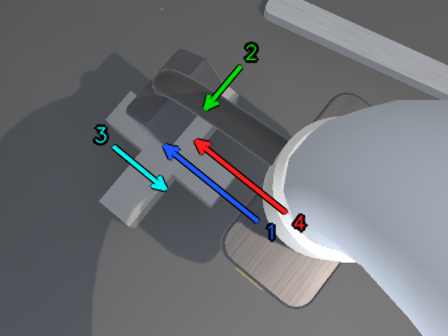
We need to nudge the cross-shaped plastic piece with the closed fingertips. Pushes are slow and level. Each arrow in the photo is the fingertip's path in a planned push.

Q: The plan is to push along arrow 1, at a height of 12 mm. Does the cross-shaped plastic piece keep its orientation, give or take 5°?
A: Yes
